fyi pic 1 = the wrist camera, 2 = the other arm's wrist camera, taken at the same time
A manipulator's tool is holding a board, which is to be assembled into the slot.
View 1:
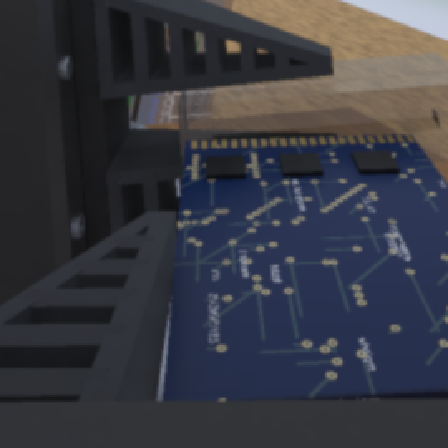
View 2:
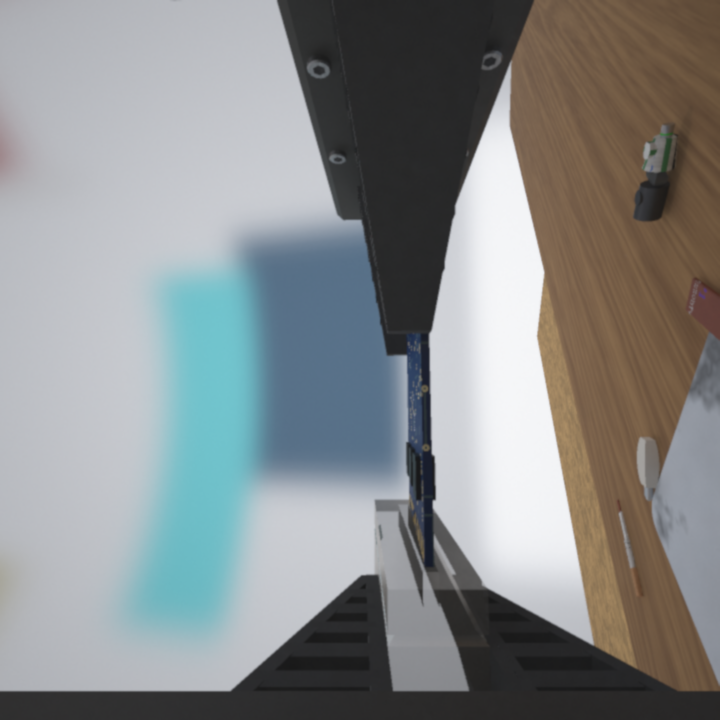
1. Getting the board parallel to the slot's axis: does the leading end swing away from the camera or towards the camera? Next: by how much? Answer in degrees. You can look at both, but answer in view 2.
away, 1.6°
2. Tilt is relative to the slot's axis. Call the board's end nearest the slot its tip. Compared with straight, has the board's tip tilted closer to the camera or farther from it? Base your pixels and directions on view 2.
Closer to the camera.
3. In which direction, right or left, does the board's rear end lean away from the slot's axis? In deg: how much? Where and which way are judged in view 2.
left, 0.2°
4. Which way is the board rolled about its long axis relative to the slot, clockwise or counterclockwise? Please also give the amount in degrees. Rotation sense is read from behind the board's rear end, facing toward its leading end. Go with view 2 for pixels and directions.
clockwise, 3.5°
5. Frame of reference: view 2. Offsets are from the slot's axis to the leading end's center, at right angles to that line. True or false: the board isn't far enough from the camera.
True
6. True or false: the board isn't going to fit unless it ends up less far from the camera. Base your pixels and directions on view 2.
False
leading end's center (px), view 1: (299, 141)
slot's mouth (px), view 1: (327, 132)
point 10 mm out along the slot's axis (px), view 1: (334, 153)
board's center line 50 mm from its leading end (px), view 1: (347, 293)
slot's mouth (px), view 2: (413, 530)
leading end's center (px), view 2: (418, 528)
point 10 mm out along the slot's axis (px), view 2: (413, 486)
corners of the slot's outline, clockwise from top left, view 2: (398, 504), (407, 504), (438, 572), (422, 572)
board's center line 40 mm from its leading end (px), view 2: (415, 350)
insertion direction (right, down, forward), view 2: [0.00, 1.00, -0.10]
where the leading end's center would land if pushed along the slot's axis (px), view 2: (418, 538)
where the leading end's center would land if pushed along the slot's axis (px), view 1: (298, 136)
